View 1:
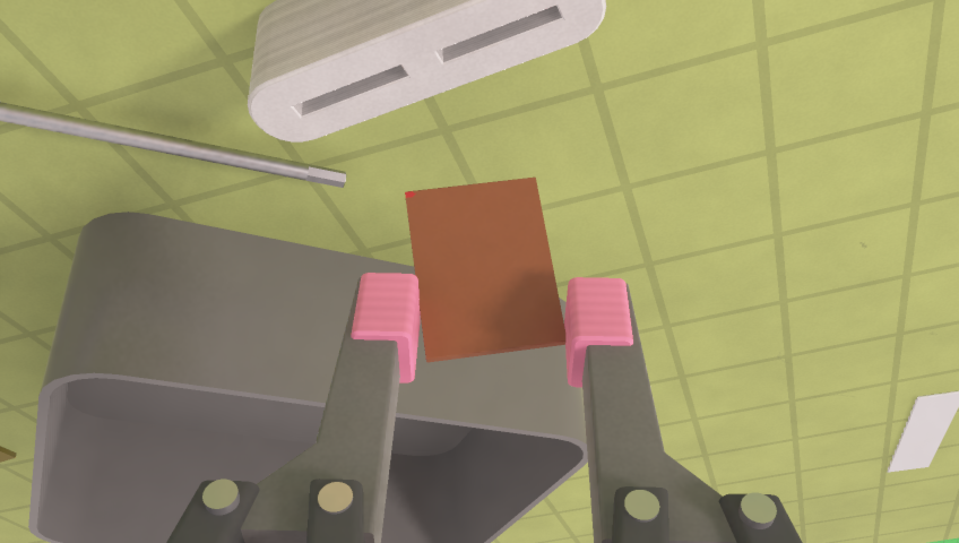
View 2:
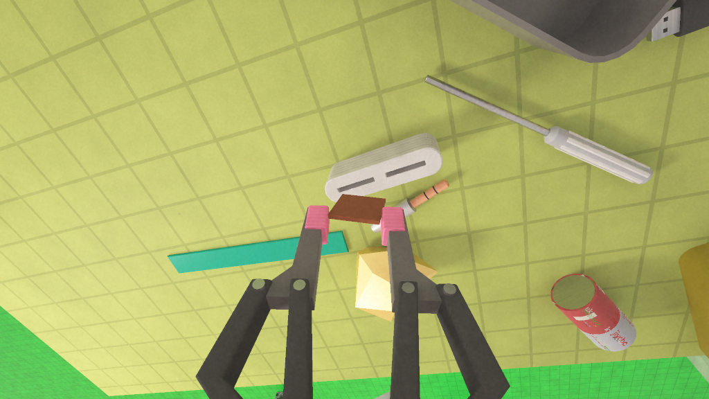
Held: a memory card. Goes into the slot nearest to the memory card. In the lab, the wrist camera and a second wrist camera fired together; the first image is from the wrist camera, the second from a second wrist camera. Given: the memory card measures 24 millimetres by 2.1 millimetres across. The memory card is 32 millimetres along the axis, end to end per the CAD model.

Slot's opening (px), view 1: (498,35)
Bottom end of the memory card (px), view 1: (470,186)
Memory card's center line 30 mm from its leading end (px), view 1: (495,340)
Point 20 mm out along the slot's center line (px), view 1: (506,108)
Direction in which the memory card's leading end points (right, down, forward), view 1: [-0.14, -0.91, 0.39]
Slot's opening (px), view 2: (355,185)
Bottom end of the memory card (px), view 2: (363,197)
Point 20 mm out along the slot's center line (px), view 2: (352,201)
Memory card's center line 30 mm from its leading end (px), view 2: (353,218)
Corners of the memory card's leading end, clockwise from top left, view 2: (342,193), (385,198), (385,202), (342,197)
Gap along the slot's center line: 3.04 cm
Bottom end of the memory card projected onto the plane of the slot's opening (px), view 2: (367,173)
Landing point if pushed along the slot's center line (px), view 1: (462,72)
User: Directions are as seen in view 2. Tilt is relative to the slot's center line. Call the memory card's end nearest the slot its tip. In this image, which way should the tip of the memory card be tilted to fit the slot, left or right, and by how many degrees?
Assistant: Left, 6.5 degrees
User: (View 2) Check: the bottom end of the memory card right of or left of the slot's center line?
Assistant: Right
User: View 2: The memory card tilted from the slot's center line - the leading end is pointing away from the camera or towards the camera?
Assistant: Away
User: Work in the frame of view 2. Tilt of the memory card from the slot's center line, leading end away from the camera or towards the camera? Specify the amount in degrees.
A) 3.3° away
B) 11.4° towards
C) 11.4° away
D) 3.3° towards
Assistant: C
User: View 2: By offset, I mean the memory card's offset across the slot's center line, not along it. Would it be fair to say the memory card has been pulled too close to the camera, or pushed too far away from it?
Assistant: pulled
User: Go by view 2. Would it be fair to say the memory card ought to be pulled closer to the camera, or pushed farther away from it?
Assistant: pushed
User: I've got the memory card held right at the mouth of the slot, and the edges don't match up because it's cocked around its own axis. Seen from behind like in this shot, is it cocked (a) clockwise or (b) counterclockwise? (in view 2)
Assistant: a
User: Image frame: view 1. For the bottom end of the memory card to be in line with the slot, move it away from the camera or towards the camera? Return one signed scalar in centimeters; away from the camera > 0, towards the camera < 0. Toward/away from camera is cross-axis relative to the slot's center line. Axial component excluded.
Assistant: -0.85
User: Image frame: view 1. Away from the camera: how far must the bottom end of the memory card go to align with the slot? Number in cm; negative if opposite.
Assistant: -0.85
